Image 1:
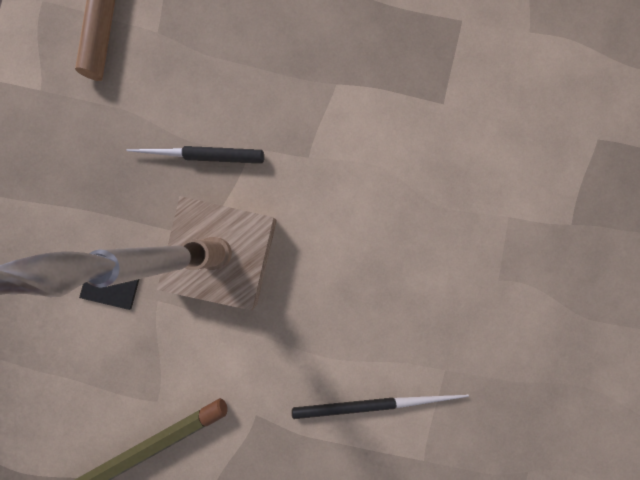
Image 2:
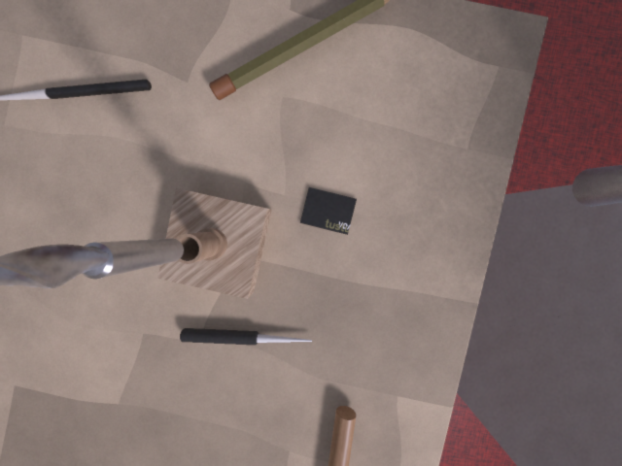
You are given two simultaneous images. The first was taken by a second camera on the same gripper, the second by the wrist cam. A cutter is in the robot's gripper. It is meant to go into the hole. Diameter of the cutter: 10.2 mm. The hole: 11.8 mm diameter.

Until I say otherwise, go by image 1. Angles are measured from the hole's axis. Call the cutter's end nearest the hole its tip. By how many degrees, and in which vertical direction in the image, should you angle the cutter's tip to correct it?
2° down
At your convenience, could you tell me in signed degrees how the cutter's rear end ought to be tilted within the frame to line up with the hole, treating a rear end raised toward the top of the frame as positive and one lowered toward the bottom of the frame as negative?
+2°
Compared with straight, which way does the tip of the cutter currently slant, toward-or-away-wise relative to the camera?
Toward the camera
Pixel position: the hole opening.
[192, 254]
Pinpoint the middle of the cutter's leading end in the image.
[179, 257]
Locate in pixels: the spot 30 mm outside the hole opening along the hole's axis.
[157, 256]
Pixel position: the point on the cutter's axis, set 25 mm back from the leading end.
[141, 262]
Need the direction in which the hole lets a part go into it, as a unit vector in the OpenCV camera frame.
[-0.03, 0.03, 1.00]
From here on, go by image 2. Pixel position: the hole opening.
[187, 248]
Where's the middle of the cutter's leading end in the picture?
[172, 249]
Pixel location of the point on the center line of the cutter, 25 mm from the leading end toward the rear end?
[135, 255]
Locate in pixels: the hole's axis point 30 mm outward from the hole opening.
[148, 257]
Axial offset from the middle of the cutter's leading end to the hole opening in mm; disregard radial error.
13.0 mm
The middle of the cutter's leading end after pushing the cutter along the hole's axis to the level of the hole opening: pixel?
[187, 247]
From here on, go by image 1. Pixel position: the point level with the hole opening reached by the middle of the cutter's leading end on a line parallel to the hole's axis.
[192, 256]
